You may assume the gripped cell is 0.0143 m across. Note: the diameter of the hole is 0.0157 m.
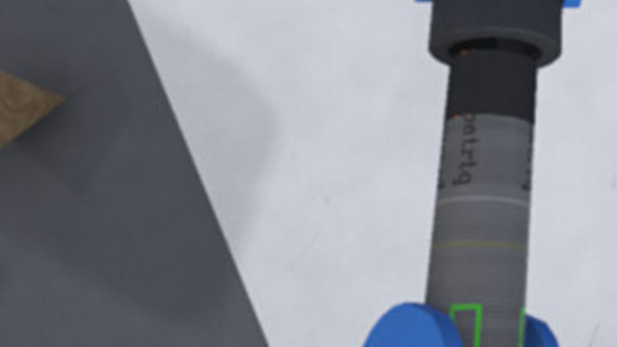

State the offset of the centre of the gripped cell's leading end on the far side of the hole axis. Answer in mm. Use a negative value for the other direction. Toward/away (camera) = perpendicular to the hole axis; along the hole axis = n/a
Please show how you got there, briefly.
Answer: Tip at (494, 63), hole at (495, 53)
Gap along the axis ≈ 2.5 mm
Pushed straight in, it lands at (495, 48)
Its miss has a component of 4.8 px closer to the camera
Scale that way ≈ 2.06 px/mm
Offset = 4.8 / 2.06 = 2.3 mm
So: -2.3
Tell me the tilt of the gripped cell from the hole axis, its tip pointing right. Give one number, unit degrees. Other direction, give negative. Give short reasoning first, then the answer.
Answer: Tip at (494, 63)
30 mm back along its center line: (479, 259)
If it were straight, that would be at (483, 260)
The difference has a component of 4.7 px left
At about 6.97 px/mm, that's 4.7 / 6.97 = 0.7 mm
Its rear end leans asin(0.7 / 30) = 1° that way, so its tip points right
So: 1
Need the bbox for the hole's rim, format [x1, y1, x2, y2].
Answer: [448, 36, 542, 68]
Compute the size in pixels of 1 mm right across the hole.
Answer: 6.1
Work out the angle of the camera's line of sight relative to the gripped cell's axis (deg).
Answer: 70
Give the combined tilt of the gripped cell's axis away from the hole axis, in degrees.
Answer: 2
